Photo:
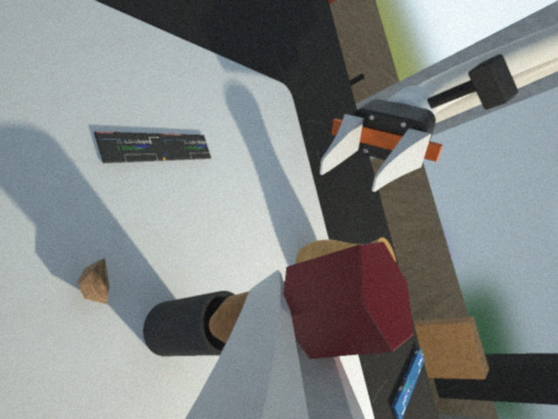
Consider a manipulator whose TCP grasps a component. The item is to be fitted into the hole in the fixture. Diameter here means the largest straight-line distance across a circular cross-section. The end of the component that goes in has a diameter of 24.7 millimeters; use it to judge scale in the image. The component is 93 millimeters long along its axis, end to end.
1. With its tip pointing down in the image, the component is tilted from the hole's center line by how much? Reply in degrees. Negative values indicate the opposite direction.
3
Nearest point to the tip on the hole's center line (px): (234, 320)

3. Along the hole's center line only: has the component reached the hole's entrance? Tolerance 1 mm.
No
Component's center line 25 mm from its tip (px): (252, 318)

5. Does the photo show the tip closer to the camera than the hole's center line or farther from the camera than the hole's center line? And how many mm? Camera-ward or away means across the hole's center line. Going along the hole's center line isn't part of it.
10.8 mm closer

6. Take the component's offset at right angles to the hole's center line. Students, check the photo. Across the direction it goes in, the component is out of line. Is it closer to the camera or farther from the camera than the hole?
Closer
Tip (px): (218, 325)
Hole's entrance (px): (225, 321)
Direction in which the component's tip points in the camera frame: [-0.74, 0.33, 0.59]

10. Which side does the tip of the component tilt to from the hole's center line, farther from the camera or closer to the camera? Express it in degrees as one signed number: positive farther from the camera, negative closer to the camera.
1
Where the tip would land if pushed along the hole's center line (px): (209, 325)
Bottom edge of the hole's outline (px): (226, 350)
